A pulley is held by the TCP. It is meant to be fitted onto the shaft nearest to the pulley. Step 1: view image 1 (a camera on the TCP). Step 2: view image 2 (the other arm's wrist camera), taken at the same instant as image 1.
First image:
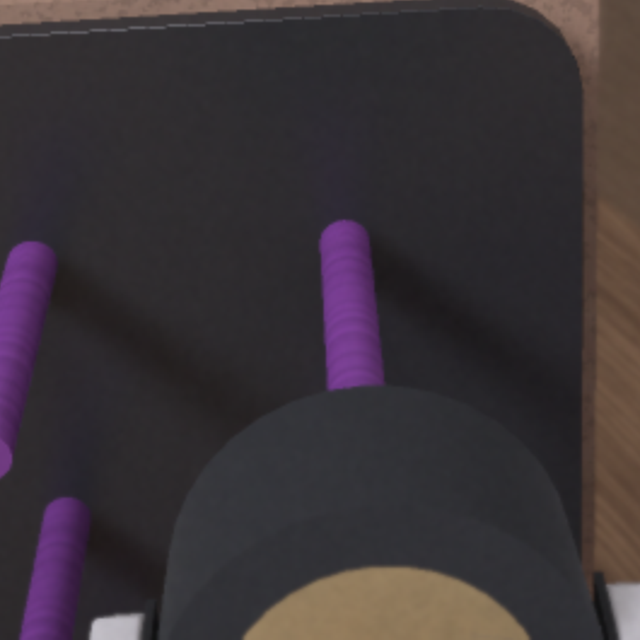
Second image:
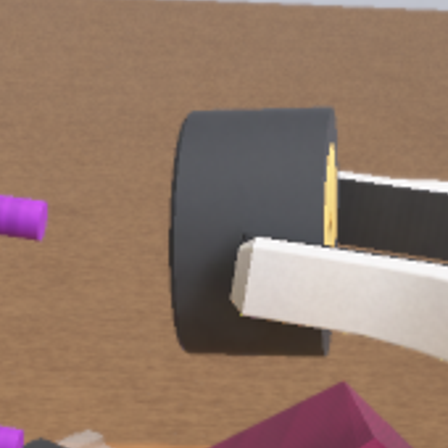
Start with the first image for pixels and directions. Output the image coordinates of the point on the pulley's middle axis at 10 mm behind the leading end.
[376, 634]

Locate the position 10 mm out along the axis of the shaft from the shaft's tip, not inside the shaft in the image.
[364, 493]

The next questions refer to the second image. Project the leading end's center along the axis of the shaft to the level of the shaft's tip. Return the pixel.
[43, 212]

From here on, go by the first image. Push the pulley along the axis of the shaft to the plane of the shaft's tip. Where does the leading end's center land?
[359, 418]

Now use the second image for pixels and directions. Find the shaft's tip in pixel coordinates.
[42, 221]

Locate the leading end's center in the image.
[186, 233]

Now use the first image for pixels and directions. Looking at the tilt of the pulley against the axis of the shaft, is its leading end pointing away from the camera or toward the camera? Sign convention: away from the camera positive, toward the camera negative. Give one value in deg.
9

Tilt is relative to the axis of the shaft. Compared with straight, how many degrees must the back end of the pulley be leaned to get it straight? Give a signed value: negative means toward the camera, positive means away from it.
+9°

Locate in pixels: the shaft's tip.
[359, 430]

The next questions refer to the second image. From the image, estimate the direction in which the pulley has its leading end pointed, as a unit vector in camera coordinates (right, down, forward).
[-0.94, -0.03, 0.34]

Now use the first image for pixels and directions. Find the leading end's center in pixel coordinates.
[371, 567]

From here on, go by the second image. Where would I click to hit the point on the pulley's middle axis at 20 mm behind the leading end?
[325, 232]

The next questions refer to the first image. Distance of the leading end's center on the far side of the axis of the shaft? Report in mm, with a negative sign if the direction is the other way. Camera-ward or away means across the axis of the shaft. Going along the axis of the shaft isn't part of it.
-1

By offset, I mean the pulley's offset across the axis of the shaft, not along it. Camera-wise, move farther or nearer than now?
Farther

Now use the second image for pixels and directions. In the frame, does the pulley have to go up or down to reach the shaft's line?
It has to go down in the frame.

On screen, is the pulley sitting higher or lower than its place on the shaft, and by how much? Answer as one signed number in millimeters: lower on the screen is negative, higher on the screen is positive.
+1 mm
